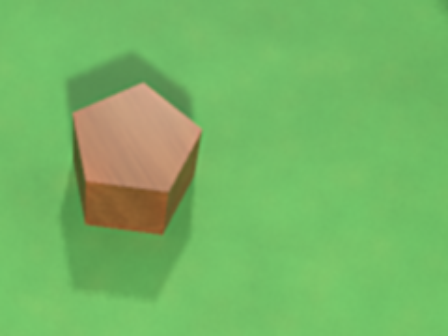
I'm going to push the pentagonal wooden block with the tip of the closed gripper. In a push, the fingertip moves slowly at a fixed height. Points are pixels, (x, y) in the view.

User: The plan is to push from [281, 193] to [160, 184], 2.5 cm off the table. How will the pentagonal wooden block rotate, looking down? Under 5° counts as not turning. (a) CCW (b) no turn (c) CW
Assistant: c
